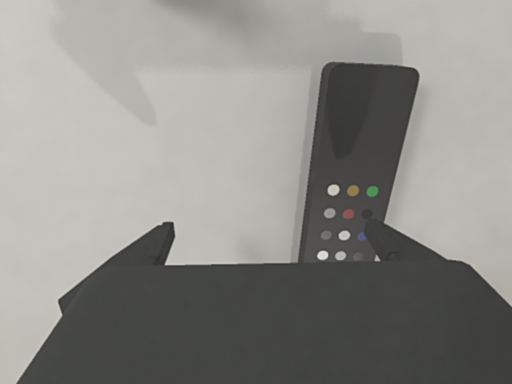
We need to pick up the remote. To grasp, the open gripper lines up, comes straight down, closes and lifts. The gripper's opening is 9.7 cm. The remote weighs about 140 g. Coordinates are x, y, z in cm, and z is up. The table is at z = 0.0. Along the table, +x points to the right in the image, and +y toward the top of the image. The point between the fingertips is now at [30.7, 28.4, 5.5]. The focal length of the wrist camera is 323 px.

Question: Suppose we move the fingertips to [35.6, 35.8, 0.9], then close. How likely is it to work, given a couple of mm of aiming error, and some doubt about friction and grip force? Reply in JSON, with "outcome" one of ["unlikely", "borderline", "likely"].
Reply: {"outcome": "borderline"}

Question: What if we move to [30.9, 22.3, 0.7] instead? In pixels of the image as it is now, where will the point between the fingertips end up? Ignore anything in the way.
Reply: [266, 265]

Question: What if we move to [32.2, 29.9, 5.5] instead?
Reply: [299, 201]
